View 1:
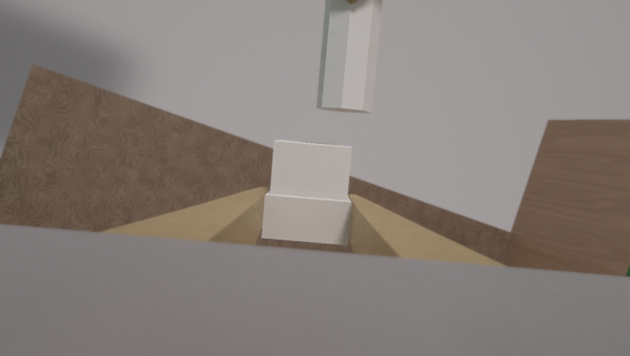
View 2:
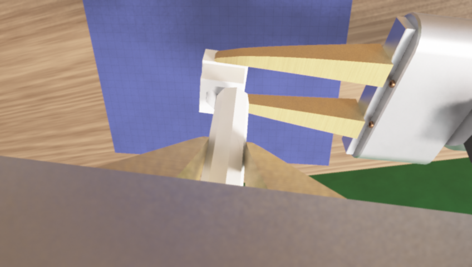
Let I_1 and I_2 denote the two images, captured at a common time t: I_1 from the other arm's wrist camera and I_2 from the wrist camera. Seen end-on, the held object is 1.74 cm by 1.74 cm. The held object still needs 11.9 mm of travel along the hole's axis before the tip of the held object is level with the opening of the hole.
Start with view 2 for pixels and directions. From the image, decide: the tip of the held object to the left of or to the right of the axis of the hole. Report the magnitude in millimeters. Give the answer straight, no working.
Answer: 7.4 mm right

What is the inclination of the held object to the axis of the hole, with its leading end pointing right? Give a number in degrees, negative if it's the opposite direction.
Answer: 0

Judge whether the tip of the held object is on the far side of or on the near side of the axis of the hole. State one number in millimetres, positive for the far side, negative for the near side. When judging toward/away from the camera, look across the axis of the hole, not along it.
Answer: -9.6

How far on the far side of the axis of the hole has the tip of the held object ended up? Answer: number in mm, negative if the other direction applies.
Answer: -9.6
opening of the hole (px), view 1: [313, 142]
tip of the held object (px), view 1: [343, 110]
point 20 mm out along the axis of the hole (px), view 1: [318, 86]
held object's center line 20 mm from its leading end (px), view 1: [349, 50]
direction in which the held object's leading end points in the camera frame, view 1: [-0.09, 0.99, 0.09]
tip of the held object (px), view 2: [232, 100]
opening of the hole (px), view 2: [220, 98]
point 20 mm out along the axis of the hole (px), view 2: [216, 119]
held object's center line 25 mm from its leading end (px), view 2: [229, 129]
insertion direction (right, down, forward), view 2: [0.07, -0.67, 0.74]
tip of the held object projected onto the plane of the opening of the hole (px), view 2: [234, 88]
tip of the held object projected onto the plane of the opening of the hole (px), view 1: [340, 145]
